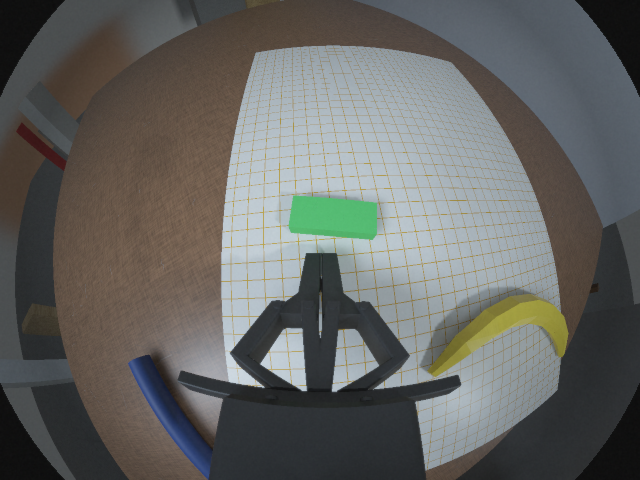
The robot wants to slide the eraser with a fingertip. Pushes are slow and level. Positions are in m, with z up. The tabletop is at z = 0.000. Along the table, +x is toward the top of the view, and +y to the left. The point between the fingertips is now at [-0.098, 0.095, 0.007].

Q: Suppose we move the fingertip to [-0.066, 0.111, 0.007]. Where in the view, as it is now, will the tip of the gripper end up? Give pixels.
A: [298, 215]

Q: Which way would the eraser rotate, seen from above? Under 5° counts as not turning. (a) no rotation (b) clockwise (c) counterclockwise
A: b
